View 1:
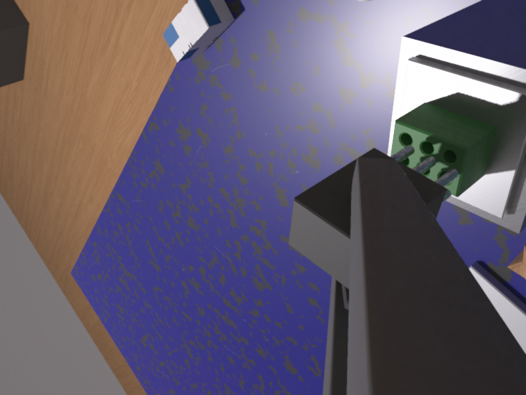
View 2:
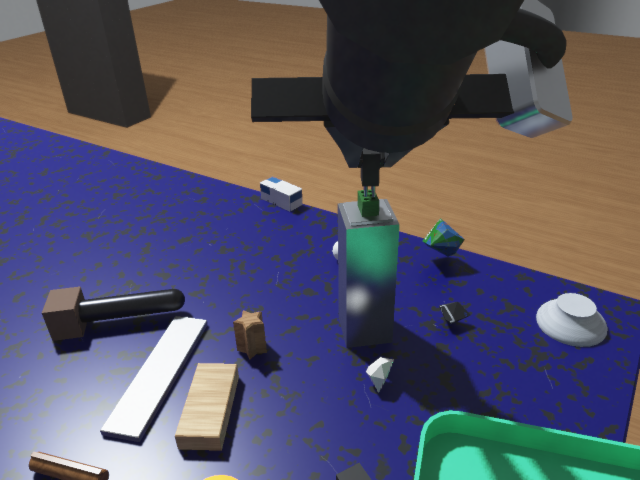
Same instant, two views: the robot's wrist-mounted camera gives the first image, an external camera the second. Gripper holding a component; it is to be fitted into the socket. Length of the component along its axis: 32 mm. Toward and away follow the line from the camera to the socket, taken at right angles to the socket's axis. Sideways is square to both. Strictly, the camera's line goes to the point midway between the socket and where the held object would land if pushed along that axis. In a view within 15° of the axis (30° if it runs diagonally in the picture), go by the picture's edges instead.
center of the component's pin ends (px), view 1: (428, 171)
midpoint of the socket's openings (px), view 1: (425, 158)
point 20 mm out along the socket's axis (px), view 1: (366, 199)
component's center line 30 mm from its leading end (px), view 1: (333, 240)
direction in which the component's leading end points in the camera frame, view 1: [0.71, -0.43, 0.55]
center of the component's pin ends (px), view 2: (369, 192)
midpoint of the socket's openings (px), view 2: (368, 195)
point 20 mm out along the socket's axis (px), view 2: (369, 168)
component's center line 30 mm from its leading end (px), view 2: (370, 151)
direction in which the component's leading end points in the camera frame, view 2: [0.03, 0.84, 0.54]
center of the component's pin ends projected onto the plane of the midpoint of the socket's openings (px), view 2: (369, 197)
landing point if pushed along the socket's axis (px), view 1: (437, 164)
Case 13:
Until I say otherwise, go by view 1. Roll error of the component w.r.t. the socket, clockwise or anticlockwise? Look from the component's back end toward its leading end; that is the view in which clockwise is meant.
clockwise
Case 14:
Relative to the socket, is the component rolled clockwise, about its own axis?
yes
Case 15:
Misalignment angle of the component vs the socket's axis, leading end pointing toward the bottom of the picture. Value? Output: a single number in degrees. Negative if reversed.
0
